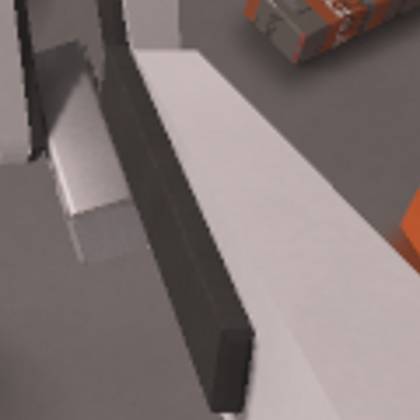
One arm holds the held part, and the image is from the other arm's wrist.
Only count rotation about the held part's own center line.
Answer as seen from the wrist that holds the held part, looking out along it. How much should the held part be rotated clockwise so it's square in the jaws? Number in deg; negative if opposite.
-17
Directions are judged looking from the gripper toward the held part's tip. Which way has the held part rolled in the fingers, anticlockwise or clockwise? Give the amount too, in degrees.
clockwise, 17 degrees
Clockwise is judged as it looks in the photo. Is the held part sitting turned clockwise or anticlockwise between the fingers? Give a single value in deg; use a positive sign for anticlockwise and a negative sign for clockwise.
17
